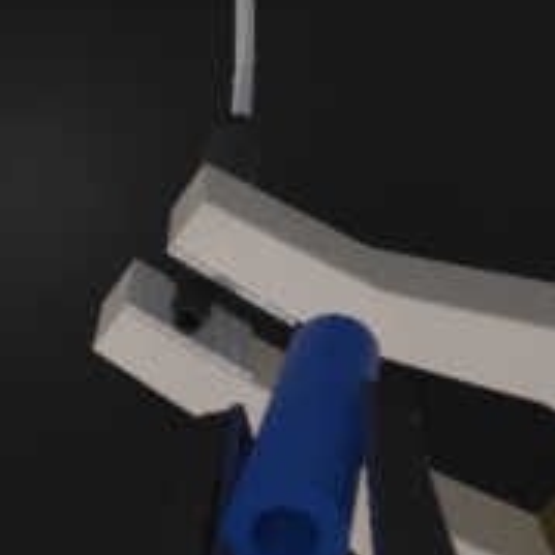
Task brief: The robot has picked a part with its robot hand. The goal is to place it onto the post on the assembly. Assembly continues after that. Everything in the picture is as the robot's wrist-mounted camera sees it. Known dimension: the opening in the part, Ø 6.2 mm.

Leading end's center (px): (334, 353)
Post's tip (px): (188, 319)
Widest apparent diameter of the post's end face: 33 px
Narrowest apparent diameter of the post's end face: 29 px
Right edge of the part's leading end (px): (379, 360)
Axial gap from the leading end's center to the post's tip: 12.1 mm
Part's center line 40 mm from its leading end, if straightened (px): (338, 523)
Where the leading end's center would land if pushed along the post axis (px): (333, 316)
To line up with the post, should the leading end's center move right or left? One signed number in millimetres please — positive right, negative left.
-19.6
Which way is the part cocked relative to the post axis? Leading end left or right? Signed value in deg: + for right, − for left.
6
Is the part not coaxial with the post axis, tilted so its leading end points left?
No
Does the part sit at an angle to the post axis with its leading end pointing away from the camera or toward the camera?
Away
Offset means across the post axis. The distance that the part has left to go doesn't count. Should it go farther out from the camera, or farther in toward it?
Farther out from the camera, 3.3 mm.
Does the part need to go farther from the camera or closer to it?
Farther from the camera, by 3.3 mm.
